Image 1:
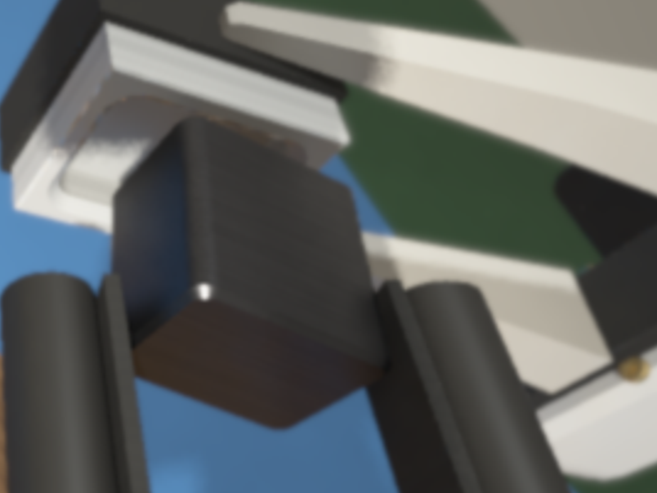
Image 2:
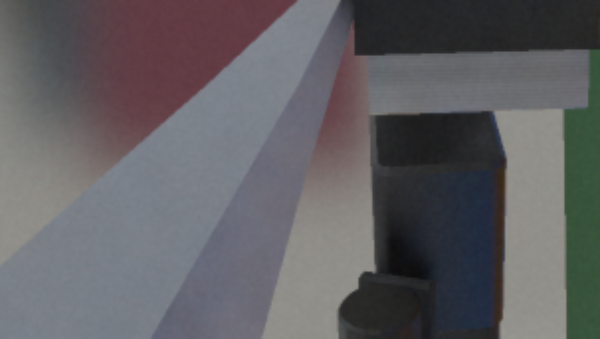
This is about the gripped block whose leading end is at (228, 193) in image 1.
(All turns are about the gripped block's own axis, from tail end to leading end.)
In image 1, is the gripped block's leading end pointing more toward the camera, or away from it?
away
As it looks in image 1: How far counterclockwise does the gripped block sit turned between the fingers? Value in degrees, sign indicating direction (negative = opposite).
-22
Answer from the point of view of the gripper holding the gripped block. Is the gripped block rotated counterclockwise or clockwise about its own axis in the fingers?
clockwise
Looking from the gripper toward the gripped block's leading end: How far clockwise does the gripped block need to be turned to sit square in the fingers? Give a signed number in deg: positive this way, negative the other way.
-22
